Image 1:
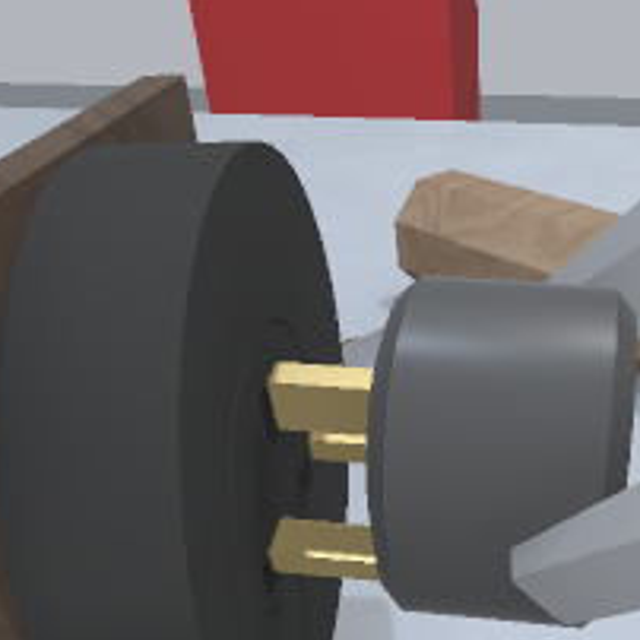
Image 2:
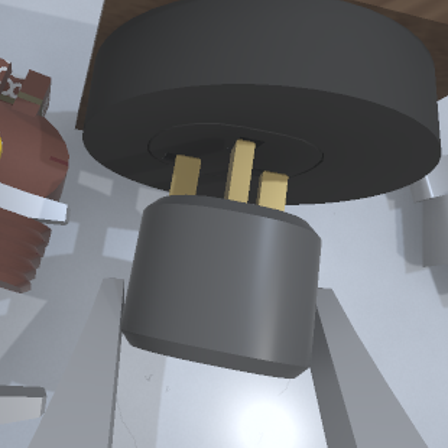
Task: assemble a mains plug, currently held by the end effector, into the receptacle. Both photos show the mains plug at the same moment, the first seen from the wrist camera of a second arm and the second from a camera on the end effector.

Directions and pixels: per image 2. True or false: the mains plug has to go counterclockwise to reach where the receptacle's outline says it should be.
False.
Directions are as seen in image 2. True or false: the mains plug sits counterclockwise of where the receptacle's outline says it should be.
True.
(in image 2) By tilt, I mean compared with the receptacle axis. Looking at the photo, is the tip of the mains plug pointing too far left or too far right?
It's pointing too far right.
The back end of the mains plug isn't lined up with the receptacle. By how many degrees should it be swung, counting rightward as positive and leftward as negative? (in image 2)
+5°
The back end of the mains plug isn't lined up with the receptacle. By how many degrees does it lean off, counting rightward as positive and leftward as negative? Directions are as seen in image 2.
-5°
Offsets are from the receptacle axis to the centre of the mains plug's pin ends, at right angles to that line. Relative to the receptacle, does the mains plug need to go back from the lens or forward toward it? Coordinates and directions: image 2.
Back from the lens, 4.7 mm.
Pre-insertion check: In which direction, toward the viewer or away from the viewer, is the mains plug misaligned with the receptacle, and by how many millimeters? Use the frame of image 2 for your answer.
Toward the viewer, 4.7 mm
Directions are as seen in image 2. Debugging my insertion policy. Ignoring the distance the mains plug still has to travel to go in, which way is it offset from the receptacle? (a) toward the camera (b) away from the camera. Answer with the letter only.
a
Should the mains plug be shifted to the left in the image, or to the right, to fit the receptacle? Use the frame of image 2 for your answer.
It should be shifted to the left.
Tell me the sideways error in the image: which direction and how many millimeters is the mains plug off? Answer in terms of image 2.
Right, 1.1 mm
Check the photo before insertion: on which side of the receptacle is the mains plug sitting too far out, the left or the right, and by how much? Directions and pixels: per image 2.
The right, 1.1 mm
